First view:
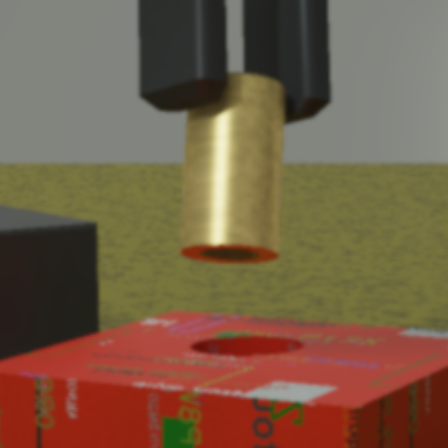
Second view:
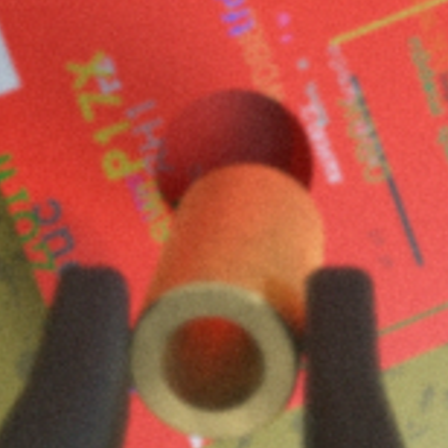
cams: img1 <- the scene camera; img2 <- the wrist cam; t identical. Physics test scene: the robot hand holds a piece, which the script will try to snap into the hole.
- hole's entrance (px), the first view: (247, 345)
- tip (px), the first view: (229, 254)
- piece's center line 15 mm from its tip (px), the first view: (234, 147)
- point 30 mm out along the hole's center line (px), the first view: (244, 123)
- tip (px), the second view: (248, 235)
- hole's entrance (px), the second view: (235, 168)
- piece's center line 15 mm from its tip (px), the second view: (227, 311)
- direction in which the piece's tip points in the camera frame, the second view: [0.07, -0.28, 0.96]
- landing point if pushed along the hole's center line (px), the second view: (230, 209)
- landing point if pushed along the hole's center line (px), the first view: (231, 341)

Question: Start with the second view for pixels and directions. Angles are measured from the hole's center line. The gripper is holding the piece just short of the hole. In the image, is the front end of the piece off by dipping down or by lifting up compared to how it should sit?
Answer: up

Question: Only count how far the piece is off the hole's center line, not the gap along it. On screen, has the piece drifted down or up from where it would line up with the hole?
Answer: Down

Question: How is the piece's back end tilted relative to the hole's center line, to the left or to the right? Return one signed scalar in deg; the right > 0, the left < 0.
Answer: -15

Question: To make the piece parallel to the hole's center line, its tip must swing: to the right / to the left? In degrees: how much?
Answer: 15 deg left

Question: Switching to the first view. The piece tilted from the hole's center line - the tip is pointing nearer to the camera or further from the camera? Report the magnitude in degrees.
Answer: 19 deg nearer

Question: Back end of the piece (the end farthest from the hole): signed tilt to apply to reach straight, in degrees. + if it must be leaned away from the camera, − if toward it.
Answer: -19°

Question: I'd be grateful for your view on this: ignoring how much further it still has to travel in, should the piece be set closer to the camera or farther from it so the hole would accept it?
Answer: closer

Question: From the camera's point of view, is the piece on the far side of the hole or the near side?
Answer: The far side
